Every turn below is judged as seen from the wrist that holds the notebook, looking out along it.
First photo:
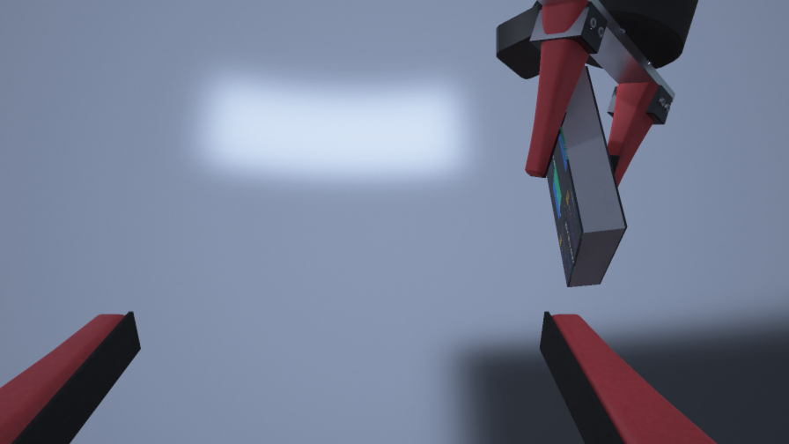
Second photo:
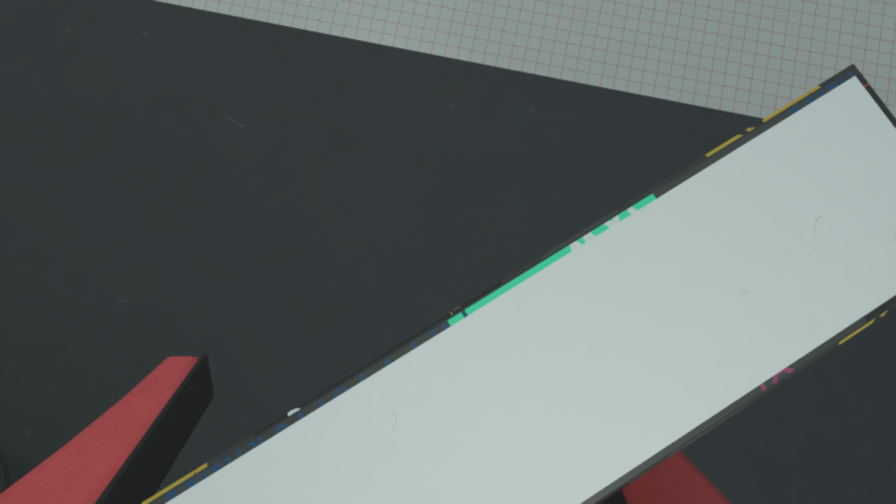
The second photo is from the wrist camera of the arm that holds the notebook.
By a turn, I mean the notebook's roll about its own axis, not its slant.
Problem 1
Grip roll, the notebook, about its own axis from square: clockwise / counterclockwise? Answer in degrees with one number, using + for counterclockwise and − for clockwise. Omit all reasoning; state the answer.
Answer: +31.5
